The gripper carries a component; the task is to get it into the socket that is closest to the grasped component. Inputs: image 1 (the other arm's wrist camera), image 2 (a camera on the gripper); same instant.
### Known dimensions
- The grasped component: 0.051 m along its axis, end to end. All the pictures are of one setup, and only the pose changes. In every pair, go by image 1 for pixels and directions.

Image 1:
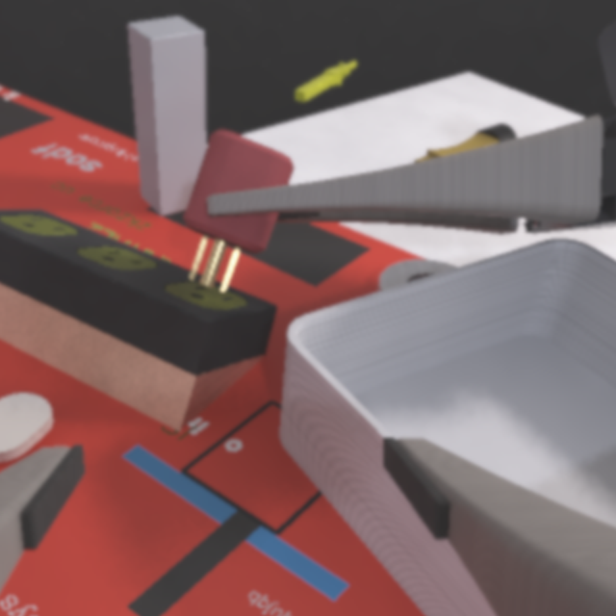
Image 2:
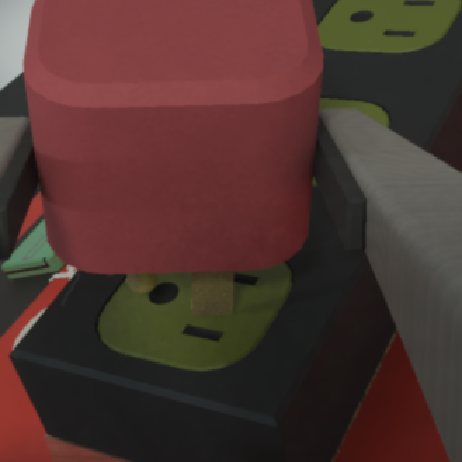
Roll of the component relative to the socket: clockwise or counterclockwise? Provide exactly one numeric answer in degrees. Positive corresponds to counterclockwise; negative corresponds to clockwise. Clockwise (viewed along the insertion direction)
+30
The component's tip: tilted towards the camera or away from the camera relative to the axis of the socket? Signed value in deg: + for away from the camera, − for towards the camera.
-13

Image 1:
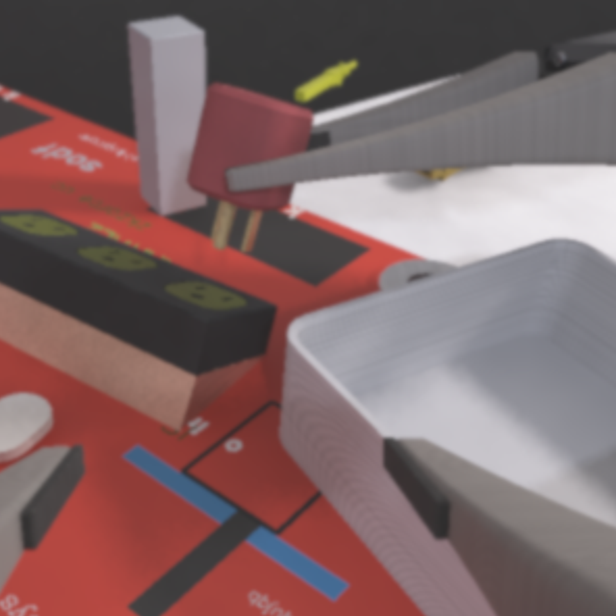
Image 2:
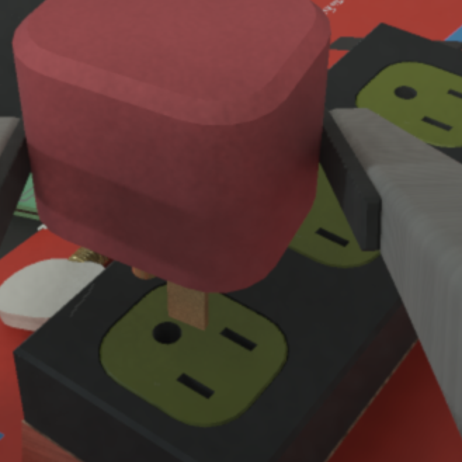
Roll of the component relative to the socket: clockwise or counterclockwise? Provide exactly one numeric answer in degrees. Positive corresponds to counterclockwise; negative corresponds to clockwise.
+9
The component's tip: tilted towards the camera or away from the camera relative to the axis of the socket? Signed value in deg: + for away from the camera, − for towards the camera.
0

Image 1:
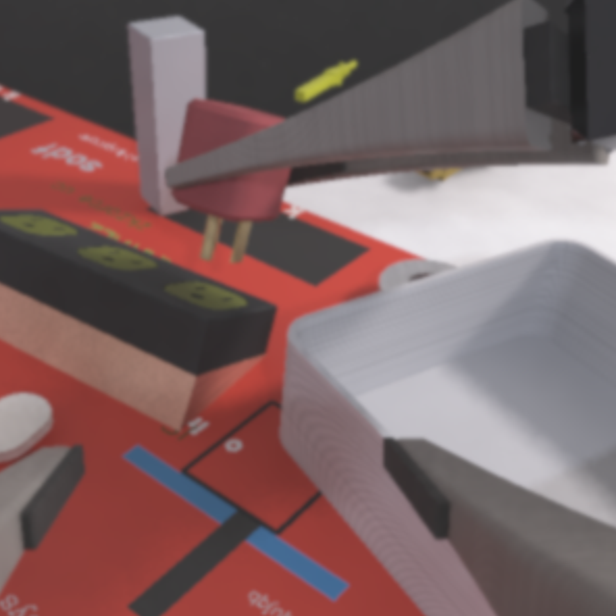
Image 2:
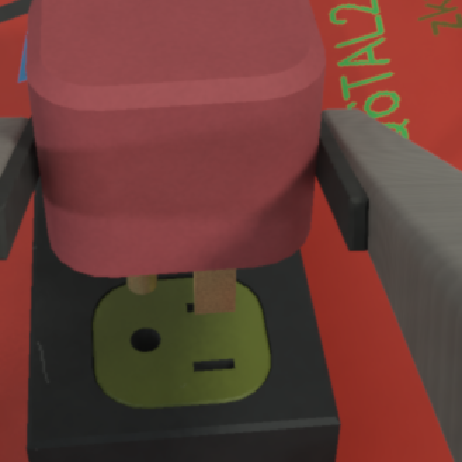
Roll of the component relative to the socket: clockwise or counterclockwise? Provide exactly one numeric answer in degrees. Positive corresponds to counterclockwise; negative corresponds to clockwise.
0
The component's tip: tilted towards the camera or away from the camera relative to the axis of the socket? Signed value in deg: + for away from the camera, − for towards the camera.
0
